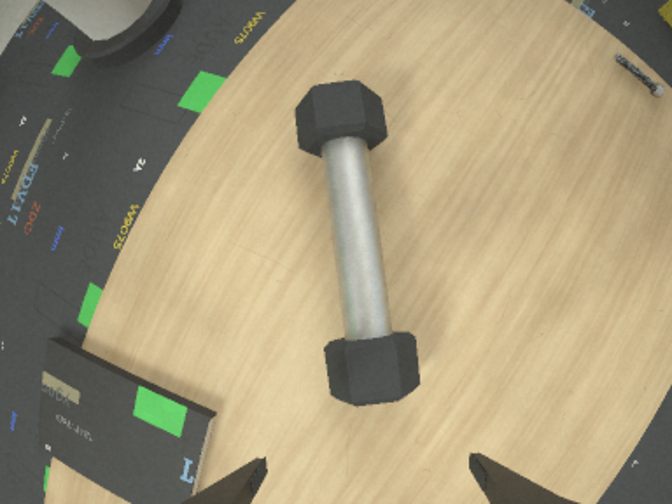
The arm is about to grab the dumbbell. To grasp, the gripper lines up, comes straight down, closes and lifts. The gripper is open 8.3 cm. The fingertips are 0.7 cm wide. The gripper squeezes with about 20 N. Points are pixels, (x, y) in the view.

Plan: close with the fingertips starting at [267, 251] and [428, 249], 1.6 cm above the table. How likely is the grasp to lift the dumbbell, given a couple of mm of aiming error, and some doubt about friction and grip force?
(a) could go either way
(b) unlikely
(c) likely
c
